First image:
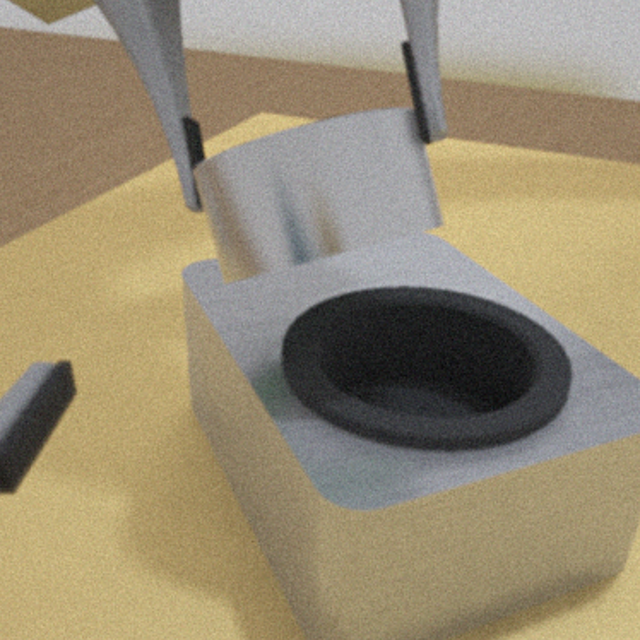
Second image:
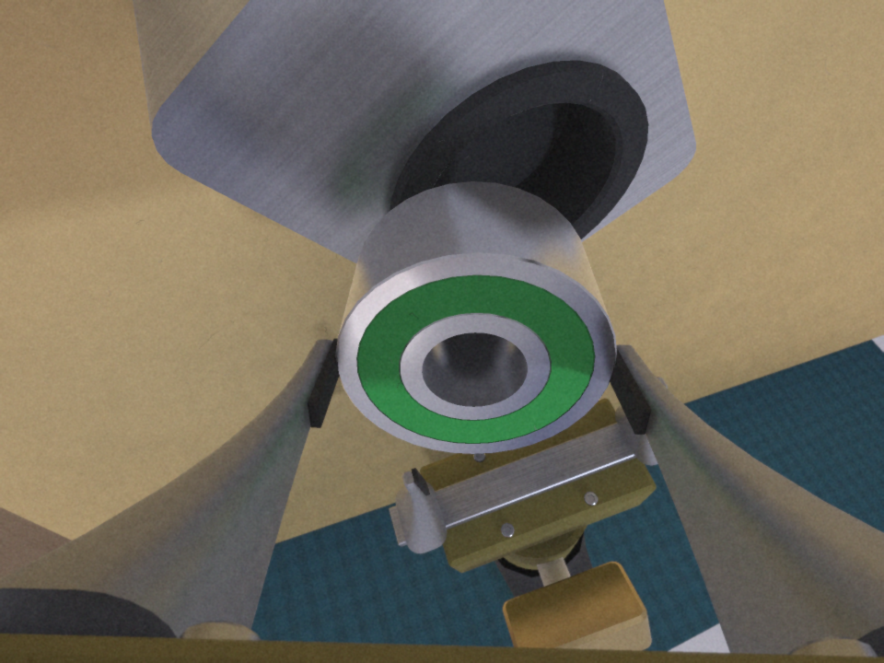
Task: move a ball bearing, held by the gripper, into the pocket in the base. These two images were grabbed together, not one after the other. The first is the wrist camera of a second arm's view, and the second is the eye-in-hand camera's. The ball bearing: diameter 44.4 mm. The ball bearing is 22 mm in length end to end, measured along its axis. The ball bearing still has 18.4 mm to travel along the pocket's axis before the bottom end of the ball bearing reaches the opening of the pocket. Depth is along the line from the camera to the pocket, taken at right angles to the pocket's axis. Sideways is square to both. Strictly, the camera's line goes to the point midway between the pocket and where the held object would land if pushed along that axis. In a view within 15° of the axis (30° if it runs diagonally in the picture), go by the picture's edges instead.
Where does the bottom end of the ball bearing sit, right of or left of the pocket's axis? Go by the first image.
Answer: Left
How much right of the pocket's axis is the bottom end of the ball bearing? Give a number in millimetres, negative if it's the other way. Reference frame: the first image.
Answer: -19.7
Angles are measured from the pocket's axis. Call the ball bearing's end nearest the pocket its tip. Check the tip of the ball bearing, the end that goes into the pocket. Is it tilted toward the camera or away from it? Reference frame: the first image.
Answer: Toward the camera
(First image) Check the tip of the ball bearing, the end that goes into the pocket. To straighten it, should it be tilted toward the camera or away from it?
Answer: Away from it
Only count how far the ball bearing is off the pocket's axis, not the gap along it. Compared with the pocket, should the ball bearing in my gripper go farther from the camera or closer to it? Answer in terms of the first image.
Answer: It should go closer to the camera.
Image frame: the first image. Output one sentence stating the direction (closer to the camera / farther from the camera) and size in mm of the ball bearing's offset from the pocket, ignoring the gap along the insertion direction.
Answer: The ball bearing is 2.7 mm farther from the camera.
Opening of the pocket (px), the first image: (425, 349)
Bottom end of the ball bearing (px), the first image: (334, 254)
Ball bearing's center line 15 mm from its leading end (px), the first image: (314, 179)
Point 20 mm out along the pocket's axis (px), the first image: (435, 260)
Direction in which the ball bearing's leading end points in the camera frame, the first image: [0.25, 0.96, 0.13]
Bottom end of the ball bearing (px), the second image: (471, 290)
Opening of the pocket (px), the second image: (522, 200)
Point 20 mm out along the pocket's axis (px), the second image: (565, 270)
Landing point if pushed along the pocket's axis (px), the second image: (437, 222)
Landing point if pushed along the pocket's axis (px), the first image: (331, 335)
